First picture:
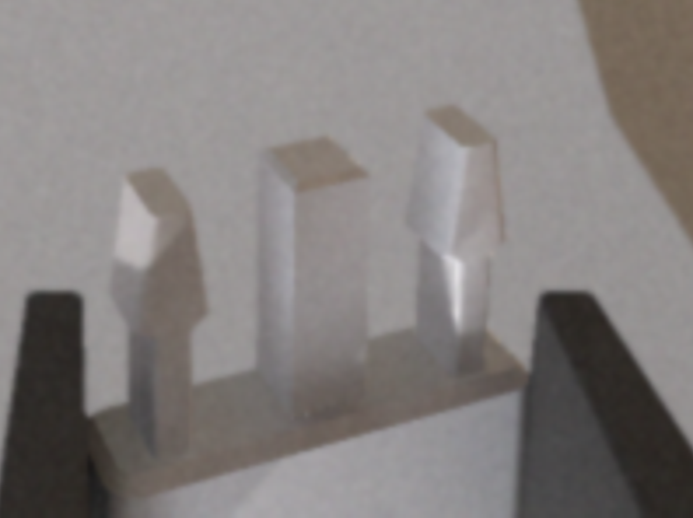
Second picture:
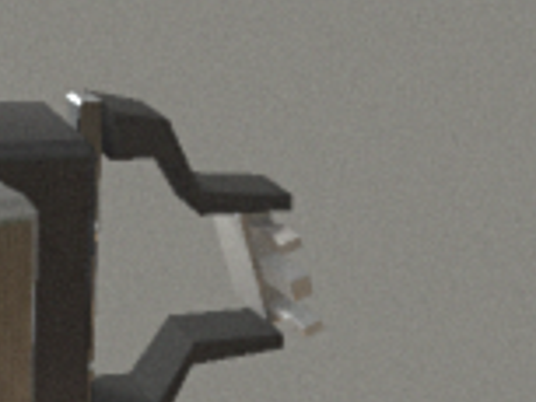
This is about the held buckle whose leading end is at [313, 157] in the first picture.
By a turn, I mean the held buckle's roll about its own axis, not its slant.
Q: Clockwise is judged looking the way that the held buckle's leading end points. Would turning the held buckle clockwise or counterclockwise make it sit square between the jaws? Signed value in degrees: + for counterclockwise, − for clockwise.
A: 19

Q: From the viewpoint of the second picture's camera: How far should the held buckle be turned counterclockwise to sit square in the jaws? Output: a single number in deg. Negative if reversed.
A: -19

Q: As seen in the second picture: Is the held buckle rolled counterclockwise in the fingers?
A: yes

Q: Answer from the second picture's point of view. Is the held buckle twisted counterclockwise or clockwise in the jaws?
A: counterclockwise
